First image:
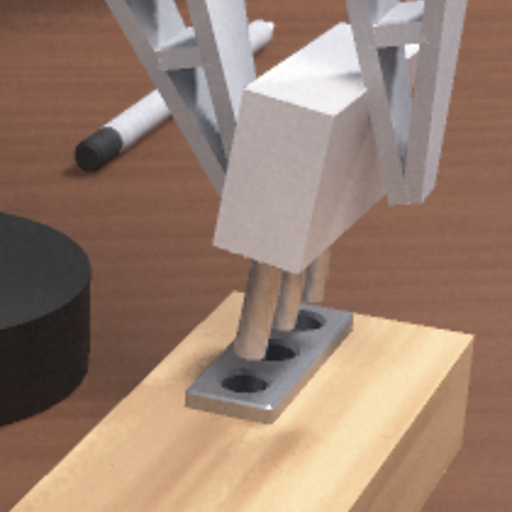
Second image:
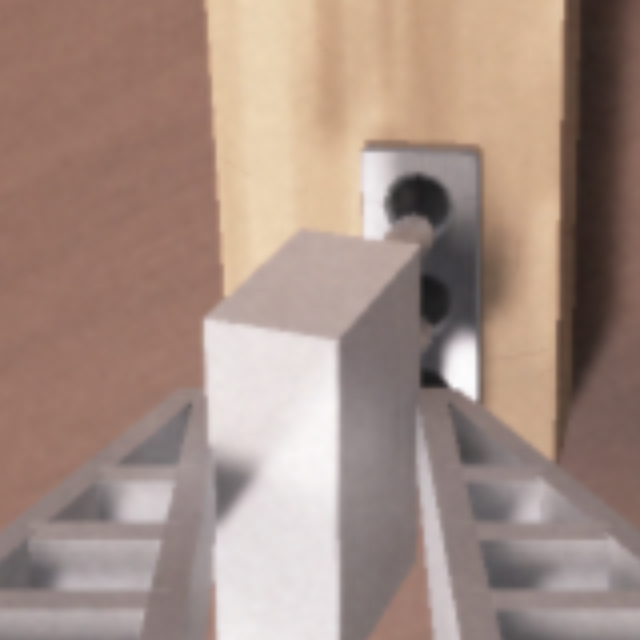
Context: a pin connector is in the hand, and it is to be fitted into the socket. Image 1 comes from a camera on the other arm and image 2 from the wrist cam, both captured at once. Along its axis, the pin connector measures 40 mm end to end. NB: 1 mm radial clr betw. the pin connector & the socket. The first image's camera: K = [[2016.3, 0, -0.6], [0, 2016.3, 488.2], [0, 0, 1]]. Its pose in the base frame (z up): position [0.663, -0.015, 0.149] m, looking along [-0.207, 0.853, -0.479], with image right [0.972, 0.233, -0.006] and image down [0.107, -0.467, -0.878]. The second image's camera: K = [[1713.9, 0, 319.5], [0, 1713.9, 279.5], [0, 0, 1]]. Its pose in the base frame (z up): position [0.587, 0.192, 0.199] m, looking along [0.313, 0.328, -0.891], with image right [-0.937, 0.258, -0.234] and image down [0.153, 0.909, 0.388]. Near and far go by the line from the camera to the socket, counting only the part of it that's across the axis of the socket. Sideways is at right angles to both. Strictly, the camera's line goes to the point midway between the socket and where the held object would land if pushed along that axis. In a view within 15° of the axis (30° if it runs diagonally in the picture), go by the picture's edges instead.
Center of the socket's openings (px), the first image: x=273, y=349
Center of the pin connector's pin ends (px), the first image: x=279, y=323
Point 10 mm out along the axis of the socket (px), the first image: x=277, y=287
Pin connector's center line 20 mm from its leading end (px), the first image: x=307, y=200
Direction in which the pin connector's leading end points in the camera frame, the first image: [-0.13, 0.84, 0.52]
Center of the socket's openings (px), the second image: x=420, y=304
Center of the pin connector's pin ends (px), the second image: x=413, y=332
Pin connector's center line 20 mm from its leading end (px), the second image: x=350, y=411
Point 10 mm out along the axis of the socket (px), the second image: x=403, y=341
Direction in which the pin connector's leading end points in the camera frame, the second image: [0.37, -0.38, 0.85]
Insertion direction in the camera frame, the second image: [0.23, -0.39, 0.89]
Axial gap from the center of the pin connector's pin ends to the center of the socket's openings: 3.6 mm
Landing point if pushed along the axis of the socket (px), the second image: x=419, y=319
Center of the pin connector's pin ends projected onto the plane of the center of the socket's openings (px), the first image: x=278, y=344
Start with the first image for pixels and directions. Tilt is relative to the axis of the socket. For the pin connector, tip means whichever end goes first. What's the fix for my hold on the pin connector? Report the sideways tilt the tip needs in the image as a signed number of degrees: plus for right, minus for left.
8°
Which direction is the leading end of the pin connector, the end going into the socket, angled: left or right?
left
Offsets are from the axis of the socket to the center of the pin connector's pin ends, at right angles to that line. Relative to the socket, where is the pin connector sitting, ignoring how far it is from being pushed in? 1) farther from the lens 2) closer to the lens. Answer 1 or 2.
1
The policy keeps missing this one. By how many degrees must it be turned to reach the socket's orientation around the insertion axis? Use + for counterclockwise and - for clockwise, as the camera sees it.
2°
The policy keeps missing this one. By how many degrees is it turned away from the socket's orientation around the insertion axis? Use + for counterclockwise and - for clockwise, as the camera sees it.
-2°
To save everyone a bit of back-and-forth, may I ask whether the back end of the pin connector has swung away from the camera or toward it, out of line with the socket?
Toward
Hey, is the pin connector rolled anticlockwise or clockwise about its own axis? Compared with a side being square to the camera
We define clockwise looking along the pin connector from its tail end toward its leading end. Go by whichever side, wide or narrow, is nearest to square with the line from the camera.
Clockwise
